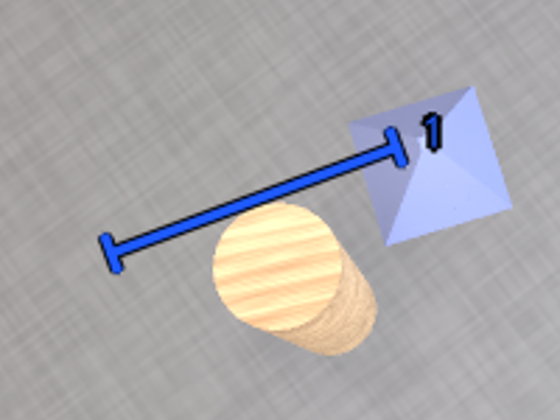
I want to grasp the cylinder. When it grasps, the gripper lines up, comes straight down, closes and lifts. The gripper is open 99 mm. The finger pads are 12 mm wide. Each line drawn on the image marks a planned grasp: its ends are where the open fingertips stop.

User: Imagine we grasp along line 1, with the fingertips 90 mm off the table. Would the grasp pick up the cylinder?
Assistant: No.
